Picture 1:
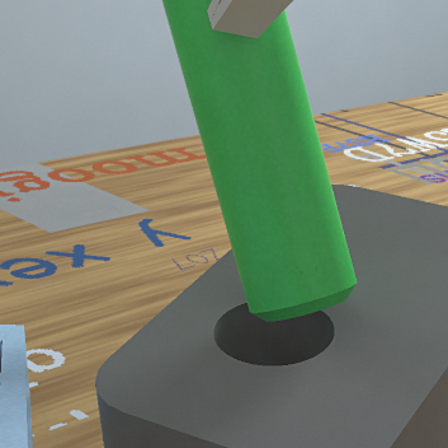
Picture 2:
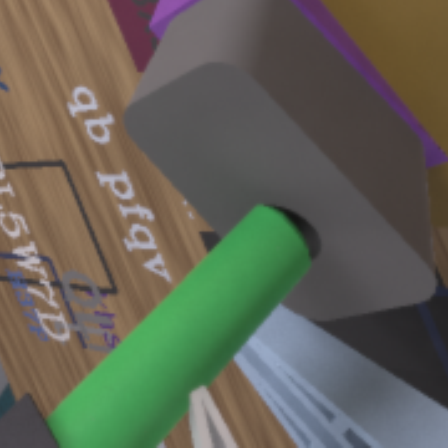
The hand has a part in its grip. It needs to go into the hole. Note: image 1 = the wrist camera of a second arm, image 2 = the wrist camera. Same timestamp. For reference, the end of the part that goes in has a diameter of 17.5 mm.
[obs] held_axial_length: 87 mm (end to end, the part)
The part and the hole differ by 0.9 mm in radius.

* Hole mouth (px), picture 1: [274, 330]
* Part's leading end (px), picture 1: [306, 309]
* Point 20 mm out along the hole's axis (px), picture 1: [271, 218]
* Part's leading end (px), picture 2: [285, 232]
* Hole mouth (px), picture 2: [283, 233]
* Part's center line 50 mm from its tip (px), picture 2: [146, 383]
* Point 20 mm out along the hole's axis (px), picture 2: [272, 306]
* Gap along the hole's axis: 3.5 mm
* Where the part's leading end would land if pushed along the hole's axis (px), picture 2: [287, 221]
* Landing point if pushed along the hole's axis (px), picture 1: [306, 327]
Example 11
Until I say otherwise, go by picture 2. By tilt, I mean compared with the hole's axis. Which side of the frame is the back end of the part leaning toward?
Left
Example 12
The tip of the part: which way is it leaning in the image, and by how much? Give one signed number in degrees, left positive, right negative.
-28°
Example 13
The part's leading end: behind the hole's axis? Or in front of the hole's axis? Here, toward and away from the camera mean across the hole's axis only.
In front
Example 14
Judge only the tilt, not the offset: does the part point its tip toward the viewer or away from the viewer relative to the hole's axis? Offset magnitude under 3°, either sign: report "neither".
Toward
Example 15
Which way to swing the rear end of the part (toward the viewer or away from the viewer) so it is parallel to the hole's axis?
Toward
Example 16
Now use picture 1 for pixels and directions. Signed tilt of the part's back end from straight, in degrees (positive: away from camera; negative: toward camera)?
+26°
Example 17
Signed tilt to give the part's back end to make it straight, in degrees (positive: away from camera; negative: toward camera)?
-26°
